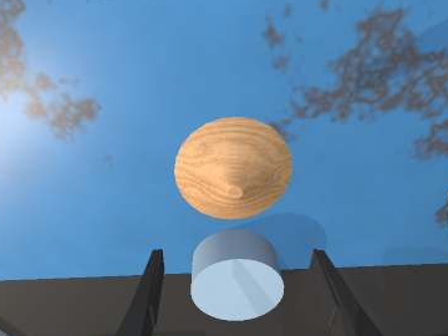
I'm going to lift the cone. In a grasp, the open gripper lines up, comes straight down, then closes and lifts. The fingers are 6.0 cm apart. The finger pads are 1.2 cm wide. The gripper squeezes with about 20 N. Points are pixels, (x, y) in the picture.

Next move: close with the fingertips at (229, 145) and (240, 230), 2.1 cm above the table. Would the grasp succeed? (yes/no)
no
